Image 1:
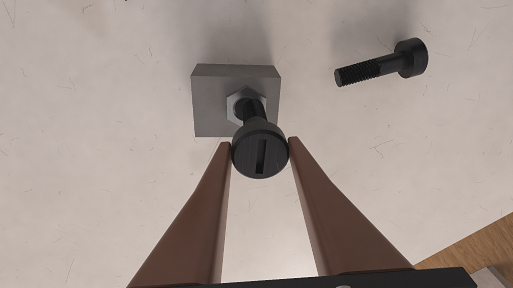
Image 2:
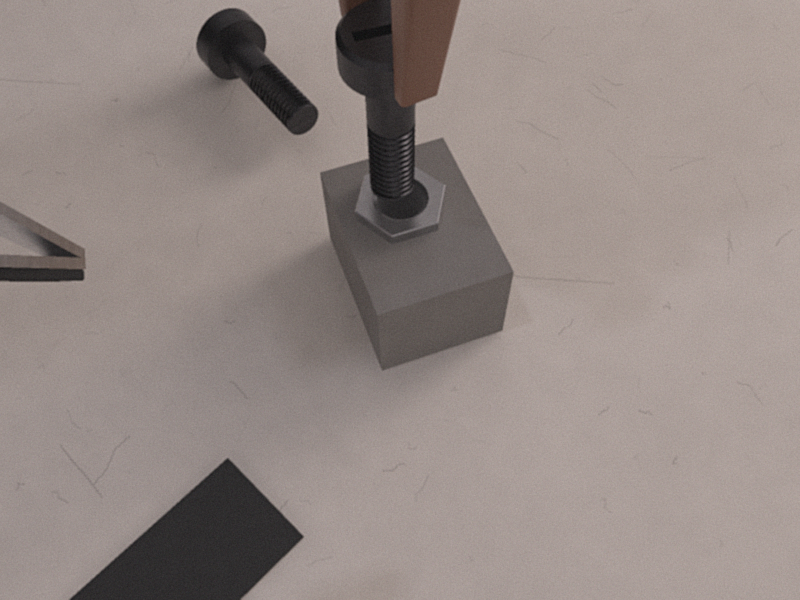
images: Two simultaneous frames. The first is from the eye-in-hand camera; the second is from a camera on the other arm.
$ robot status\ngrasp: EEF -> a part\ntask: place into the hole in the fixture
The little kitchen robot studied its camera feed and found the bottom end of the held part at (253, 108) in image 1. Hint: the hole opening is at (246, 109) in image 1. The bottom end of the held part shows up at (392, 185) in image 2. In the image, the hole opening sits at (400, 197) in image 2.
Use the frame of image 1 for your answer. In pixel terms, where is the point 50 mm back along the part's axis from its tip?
(258, 141)
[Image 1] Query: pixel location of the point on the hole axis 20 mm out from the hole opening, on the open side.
(247, 119)
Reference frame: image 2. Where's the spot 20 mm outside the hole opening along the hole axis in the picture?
(399, 159)
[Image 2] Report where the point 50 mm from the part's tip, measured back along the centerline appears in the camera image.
(389, 75)
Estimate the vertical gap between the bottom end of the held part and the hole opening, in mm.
1.9 mm
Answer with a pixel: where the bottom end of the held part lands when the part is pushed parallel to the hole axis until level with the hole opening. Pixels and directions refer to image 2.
(392, 188)
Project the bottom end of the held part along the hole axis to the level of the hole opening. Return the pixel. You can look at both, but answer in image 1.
(252, 107)
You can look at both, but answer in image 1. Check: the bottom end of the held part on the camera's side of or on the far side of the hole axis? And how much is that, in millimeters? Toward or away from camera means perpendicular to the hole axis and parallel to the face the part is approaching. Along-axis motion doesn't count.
Camera's side, 0.5 mm
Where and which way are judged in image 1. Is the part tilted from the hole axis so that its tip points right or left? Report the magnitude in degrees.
0°
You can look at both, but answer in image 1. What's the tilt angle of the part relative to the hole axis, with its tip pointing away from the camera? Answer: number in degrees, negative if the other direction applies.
-1
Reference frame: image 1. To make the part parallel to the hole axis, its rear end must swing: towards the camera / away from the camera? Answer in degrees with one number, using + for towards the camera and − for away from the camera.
+1
